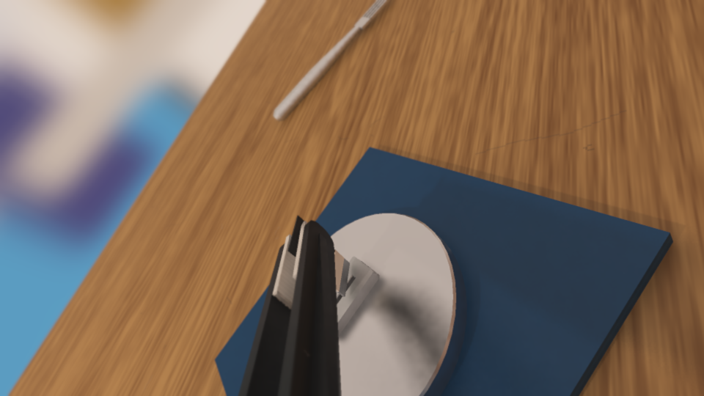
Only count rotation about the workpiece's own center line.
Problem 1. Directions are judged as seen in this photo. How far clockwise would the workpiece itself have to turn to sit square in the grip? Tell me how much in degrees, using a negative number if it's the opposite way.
-27.3
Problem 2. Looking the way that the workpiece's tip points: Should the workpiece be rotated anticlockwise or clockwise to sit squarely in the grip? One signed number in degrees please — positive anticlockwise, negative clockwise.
27.3
